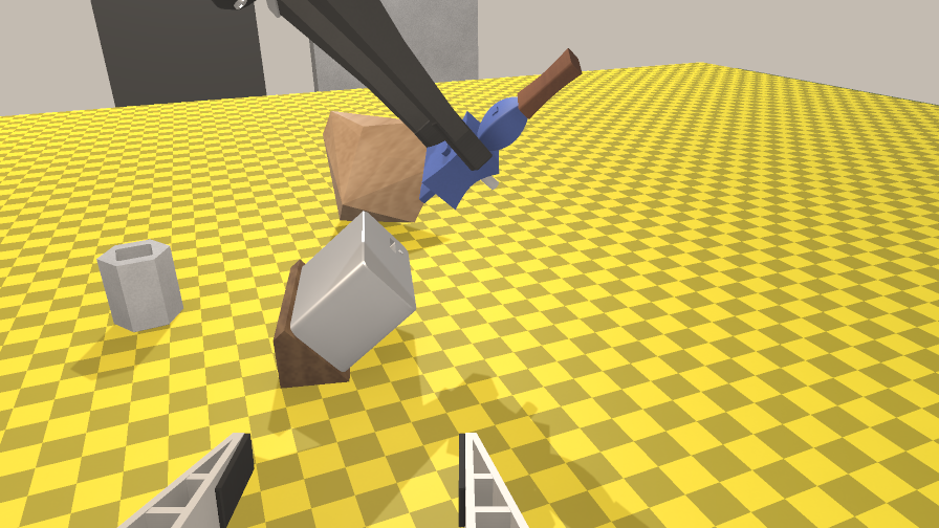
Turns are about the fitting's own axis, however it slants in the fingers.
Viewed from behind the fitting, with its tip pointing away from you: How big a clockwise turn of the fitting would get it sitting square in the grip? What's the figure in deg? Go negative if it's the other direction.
13.4
